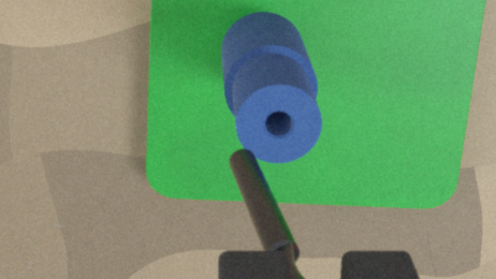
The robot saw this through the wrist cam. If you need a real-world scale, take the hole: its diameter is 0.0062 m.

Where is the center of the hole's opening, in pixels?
(278, 124)
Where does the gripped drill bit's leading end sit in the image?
(241, 159)
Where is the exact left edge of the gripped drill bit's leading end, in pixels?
(231, 162)
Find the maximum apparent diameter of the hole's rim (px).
27
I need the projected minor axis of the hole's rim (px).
24
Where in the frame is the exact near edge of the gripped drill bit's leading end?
(240, 150)
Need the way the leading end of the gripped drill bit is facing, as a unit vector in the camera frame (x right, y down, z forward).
[-0.16, -0.27, 0.95]
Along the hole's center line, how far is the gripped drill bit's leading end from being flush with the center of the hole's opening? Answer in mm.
13 mm
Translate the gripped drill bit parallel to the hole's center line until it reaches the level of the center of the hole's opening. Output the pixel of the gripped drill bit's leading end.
(238, 132)
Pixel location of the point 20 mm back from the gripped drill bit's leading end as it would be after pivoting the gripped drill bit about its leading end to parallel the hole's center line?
(247, 211)
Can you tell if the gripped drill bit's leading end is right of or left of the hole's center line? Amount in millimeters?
9 mm left
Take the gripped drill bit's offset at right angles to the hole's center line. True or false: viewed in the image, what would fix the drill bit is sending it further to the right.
True
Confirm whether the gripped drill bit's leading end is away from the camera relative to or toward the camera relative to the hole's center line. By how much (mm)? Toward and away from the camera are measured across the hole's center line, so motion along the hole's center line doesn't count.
1 mm away
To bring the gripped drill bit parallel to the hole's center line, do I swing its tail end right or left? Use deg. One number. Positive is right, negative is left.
-9
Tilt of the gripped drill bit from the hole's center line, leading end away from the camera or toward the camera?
Toward
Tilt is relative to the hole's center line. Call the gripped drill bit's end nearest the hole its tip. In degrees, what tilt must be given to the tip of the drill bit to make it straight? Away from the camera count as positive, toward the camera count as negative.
+2°
